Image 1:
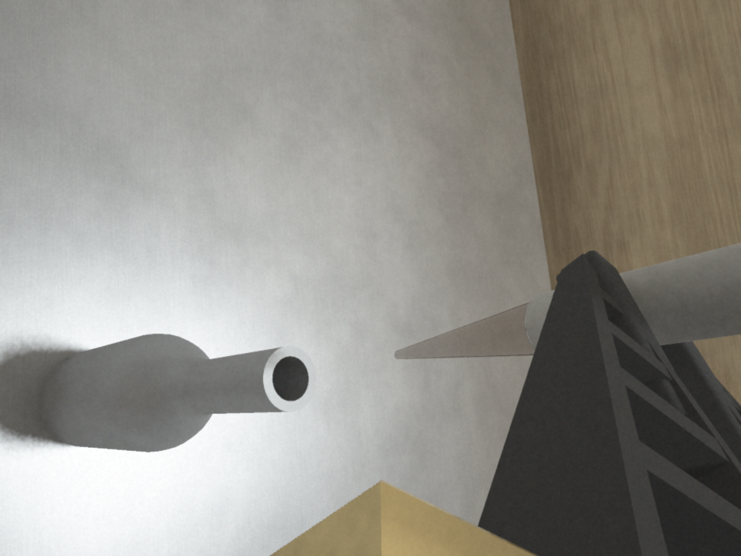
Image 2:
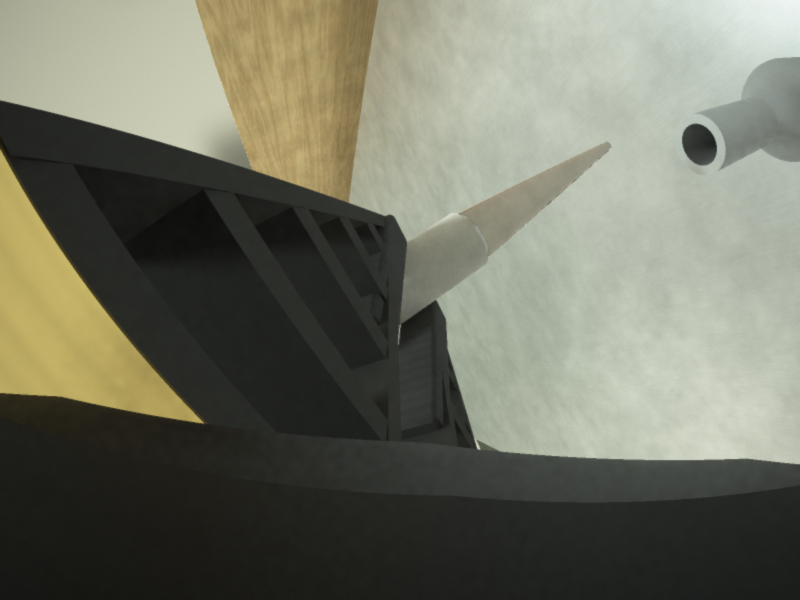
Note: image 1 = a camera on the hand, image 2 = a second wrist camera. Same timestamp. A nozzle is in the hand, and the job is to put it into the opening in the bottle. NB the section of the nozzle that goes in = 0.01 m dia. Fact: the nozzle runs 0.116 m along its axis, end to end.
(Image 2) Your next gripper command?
Swing the nozzle's back end 10° up in the image, pivoting on its tip. Shift the nozzle 7.5 mm down in the image and 4.5 mm closer to the camera. Then push it straight in.
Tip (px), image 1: (397, 354)
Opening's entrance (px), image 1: (290, 378)
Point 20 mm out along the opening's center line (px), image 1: (341, 373)
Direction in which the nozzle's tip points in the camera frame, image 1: [-0.56, 0.22, 0.80]
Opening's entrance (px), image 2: (699, 144)
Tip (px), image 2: (607, 145)
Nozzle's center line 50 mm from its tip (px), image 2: (439, 258)
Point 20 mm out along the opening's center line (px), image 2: (659, 160)
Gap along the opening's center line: 31.1 mm
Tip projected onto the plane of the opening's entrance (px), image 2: (677, 123)
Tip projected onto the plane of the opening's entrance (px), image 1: (314, 364)
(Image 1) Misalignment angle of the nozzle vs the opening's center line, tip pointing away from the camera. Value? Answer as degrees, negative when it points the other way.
10
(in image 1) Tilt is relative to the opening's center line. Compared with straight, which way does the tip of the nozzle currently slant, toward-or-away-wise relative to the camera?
Away from the camera
